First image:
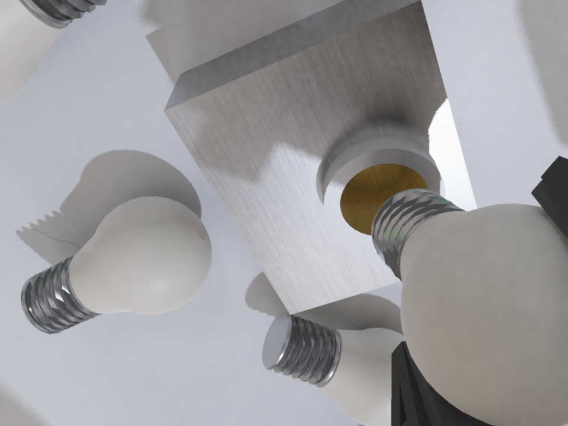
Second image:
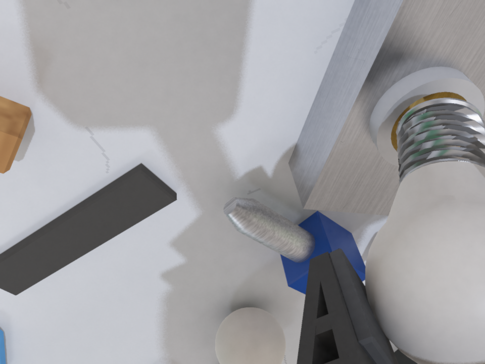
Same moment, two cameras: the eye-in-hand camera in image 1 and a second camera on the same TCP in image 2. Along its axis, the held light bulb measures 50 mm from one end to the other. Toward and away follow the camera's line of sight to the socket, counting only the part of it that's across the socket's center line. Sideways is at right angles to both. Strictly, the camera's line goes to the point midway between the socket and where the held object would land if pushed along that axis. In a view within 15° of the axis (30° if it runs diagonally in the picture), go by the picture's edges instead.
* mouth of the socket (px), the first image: (384, 201)
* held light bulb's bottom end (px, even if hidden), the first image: (410, 228)
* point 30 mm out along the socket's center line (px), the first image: (414, 310)
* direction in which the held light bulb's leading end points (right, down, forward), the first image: [-0.14, -0.29, 0.95]
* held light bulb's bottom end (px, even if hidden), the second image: (438, 126)
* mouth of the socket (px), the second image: (430, 126)
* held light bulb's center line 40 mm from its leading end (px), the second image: (460, 309)
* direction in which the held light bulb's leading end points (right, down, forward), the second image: [0.18, -0.78, 0.60]
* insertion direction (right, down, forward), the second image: [-0.14, -0.68, 0.72]
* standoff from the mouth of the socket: 0.59 cm
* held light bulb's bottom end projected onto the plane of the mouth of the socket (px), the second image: (426, 110)
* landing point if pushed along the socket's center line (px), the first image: (404, 210)
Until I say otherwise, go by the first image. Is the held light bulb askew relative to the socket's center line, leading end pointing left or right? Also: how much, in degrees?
left, 14.4°
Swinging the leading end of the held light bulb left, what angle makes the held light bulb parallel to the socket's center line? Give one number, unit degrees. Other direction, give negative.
-14.4
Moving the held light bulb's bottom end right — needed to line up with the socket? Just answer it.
no
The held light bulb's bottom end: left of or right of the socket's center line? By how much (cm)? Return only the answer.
right, 0.35 cm
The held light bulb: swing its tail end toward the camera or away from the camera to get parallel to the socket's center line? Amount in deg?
away, 15.1°
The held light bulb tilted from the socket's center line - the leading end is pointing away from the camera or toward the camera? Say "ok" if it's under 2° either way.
away
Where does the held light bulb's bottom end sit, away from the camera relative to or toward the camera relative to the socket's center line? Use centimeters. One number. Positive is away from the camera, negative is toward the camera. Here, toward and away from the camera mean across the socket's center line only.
0.36
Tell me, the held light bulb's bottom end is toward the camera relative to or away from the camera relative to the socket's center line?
away
